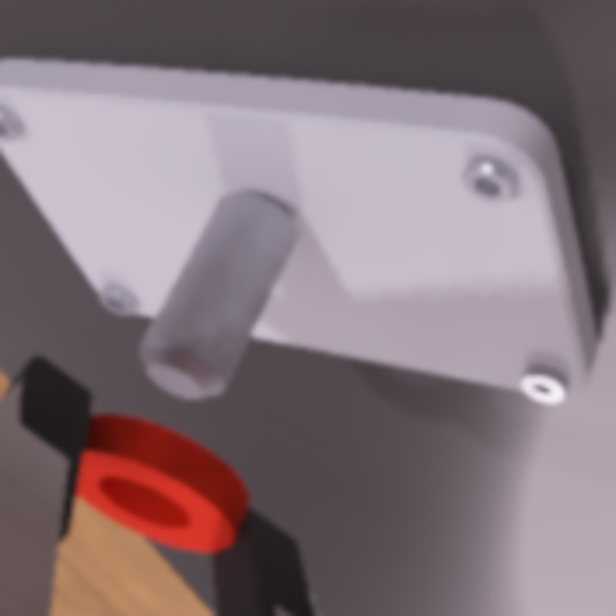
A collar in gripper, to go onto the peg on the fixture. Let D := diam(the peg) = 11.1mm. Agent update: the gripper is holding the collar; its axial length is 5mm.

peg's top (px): [174, 381]
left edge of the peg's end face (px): [147, 368]
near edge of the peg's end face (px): [179, 371]
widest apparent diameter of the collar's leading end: 189 px
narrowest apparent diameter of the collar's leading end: 69 px
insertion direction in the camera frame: [0.43, -0.81, 0.41]
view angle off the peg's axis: 67.8°
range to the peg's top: 15.6 cm
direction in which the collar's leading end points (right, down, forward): [0.39, -0.81, 0.45]
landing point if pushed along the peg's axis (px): [198, 393]
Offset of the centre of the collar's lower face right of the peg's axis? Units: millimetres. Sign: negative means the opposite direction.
3
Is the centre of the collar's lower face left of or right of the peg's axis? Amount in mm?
right, 3 mm
